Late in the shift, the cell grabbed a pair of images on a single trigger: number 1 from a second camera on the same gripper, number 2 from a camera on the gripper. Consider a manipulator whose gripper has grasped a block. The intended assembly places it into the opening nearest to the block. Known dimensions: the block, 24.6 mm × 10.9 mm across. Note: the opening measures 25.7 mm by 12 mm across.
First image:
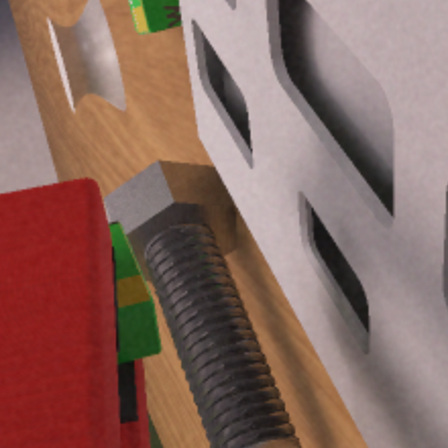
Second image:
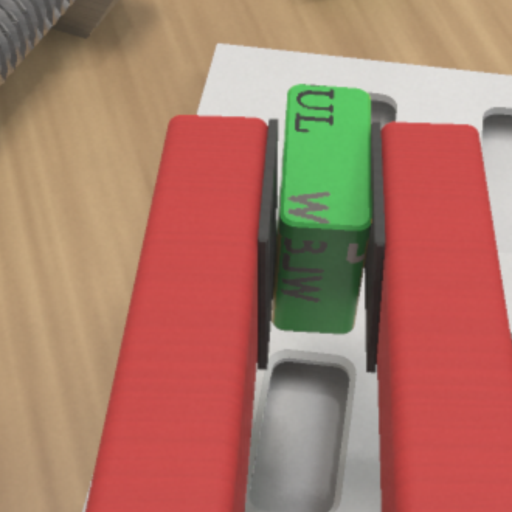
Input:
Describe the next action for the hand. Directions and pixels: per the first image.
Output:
Twist the block 6° clockwise, as seen from its back end. Move the block 6 mm toward the bottom of the picture and 6 mm to the near side. Then slide it straight in.
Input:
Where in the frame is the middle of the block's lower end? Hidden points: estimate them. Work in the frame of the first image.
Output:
(140, 283)
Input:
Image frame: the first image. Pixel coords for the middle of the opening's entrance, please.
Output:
(331, 269)
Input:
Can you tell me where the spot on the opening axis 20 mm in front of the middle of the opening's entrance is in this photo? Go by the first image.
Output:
(205, 305)
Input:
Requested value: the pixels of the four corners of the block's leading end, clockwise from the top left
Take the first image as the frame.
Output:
(119, 219), (154, 300), (162, 354), (128, 269)
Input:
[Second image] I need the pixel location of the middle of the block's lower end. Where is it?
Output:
(315, 260)
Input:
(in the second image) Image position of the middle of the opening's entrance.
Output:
(301, 429)
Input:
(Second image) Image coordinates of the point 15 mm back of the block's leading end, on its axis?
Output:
(324, 184)
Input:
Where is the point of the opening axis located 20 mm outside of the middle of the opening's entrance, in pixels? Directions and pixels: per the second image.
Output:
(305, 348)
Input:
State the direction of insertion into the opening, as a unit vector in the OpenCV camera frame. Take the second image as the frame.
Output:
[-0.06, 0.72, 0.69]
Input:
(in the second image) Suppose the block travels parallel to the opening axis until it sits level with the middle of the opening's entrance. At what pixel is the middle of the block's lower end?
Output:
(309, 379)
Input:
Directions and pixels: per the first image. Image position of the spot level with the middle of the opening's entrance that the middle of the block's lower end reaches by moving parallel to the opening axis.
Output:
(310, 235)
